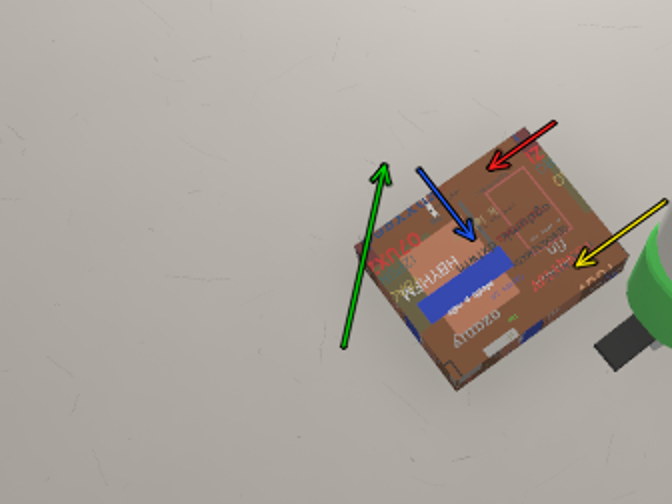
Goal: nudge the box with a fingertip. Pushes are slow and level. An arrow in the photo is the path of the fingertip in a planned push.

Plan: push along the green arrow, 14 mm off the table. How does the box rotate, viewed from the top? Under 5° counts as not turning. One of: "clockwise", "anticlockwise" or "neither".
clockwise
